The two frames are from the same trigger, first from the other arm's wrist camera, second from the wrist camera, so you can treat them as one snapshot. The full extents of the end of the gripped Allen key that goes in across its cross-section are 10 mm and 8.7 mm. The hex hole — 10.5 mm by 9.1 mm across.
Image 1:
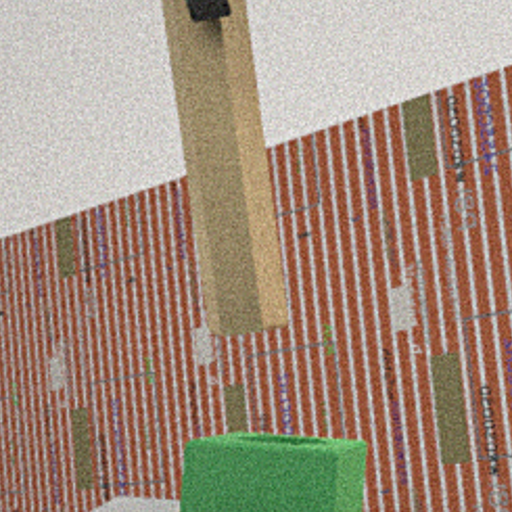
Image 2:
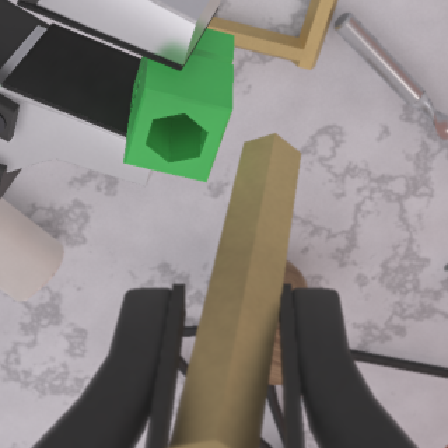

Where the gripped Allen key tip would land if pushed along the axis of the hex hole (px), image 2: (269, 111)
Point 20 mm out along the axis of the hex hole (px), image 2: (169, 221)
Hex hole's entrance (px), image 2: (176, 138)
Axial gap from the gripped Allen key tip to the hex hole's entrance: 12.3 mm
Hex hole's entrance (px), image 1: (283, 440)
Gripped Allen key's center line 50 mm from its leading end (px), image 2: (230, 366)

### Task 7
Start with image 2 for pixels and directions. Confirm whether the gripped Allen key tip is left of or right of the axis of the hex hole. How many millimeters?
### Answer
Right, 14.6 mm
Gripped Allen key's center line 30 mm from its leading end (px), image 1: (216, 91)

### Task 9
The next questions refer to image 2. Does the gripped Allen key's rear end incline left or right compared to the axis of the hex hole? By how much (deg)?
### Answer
Left, 6.4°
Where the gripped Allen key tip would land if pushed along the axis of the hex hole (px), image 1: (242, 428)

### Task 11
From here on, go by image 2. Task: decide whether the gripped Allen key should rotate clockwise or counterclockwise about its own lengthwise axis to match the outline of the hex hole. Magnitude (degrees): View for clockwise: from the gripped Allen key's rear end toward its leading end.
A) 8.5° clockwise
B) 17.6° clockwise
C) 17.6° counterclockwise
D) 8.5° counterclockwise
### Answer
A

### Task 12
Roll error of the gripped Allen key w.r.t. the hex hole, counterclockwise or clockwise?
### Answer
Counterclockwise

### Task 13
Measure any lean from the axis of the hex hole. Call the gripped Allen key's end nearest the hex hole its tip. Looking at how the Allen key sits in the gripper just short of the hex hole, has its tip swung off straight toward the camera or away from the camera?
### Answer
Its tip has swung 11.4° away from the camera.

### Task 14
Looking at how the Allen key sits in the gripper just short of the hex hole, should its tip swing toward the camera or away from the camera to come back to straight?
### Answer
Its tip should swing 11.4° toward the camera.

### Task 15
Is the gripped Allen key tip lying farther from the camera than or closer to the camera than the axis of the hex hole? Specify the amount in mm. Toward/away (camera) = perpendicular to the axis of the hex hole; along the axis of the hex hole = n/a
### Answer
Closer, 5.9 mm

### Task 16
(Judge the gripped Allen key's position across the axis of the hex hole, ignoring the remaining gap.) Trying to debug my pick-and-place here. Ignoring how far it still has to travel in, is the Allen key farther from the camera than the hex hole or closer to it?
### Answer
Closer
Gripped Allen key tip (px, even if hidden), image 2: (270, 160)
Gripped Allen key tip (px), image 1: (249, 331)
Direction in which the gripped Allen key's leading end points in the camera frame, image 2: [0.10, -0.49, 0.86]
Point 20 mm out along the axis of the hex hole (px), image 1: (297, 259)

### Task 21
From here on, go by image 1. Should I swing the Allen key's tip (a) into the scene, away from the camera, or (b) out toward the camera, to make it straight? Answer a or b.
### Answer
b
